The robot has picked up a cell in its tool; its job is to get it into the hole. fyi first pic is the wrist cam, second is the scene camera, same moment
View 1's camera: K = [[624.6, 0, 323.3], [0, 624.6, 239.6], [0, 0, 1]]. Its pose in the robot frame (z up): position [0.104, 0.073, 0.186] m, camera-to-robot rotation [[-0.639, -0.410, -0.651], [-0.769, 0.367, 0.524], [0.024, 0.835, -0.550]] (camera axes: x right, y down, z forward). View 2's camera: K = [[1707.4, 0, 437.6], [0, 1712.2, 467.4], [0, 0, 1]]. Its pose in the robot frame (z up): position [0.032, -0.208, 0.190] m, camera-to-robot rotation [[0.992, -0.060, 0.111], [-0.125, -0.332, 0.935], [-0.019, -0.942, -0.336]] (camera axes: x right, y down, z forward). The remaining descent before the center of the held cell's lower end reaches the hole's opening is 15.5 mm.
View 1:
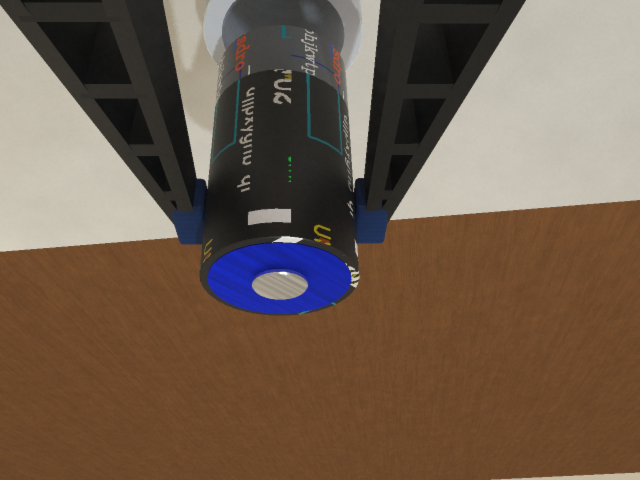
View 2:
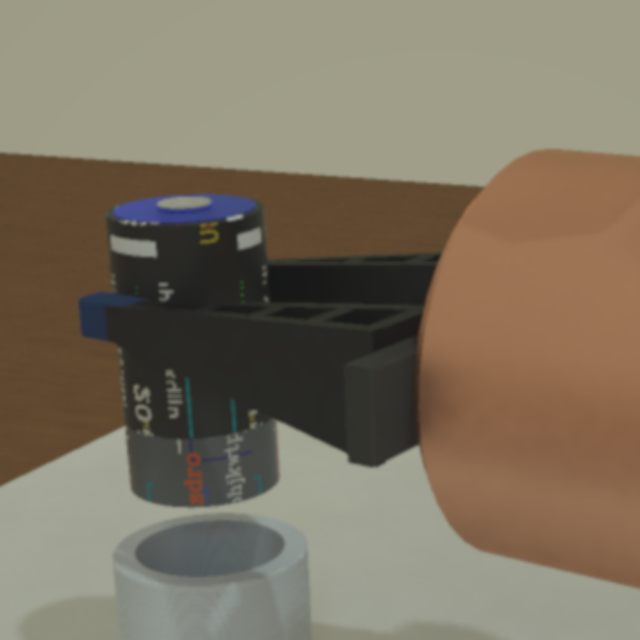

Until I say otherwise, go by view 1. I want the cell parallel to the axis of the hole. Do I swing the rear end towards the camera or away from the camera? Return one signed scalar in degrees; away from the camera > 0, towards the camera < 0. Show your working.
Tip at [282, 76]
50 mm back along its center line: [280, 237]
If it were straight, that would be at [279, 236]
The difference has a component of 0.8 px away from the camera
At about 2.56 px/mm, that's 0.8 / 2.56 = 0.3 mm
Its rear end leans asin(0.3 / 50) = 0° that way
Final answer: 0
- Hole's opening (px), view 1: [283, 37]
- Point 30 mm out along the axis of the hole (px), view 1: [282, 117]
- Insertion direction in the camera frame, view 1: [-0.02, -0.83, 0.55]
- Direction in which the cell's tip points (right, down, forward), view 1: [-0.03, -0.84, 0.54]
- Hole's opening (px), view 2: [210, 547]
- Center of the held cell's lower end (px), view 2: [205, 482]
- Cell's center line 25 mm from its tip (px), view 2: [197, 373]
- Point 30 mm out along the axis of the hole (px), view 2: [201, 419]
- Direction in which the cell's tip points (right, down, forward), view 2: [0.03, 0.94, 0.34]
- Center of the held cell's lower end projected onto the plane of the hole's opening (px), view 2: [210, 547]
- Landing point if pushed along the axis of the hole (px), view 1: [283, 37]
